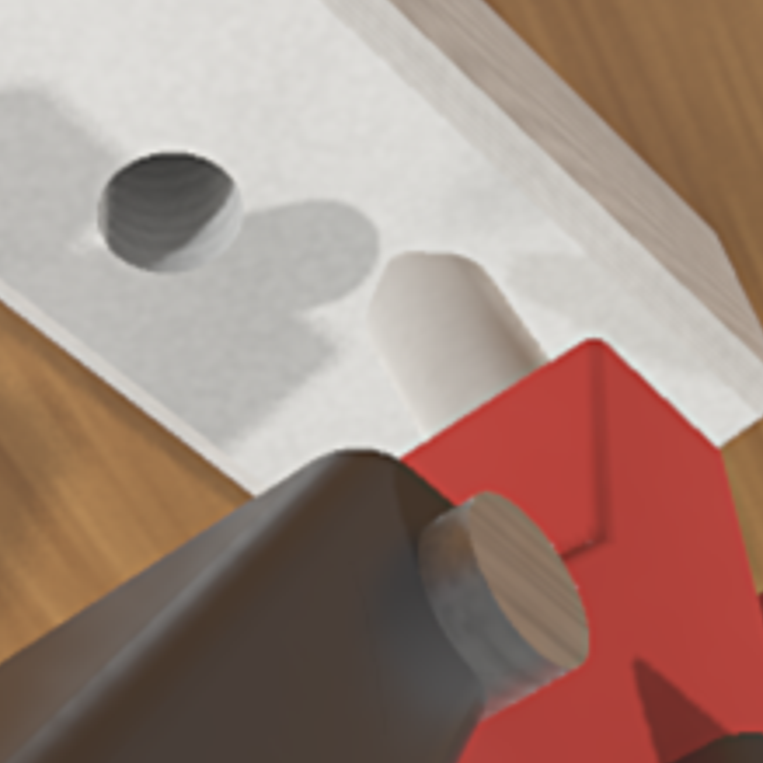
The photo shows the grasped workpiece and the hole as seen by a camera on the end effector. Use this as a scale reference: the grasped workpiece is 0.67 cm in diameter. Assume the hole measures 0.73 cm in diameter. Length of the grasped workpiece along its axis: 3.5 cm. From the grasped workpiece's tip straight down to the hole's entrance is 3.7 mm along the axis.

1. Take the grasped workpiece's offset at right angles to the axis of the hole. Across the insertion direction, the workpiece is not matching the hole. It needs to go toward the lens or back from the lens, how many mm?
Toward the lens, 3.6 mm.

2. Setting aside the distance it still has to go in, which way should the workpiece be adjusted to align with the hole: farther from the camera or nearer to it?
Nearer

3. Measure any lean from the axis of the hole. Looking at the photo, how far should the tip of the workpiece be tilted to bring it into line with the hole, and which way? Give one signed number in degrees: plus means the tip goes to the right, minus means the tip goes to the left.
10°

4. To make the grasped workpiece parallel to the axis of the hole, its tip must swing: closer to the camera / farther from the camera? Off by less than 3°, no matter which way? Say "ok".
closer

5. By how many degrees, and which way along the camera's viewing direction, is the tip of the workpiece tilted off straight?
4° away from the camera
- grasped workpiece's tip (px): (406, 273)
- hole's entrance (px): (170, 213)
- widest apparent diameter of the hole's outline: 147 px
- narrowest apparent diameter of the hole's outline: 121 px
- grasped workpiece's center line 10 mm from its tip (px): (475, 381)
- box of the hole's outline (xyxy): [97, 151, 243, 273]
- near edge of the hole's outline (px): (156, 152)
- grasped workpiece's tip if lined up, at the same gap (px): (174, 256)
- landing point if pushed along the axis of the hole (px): (394, 231)
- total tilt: 11°
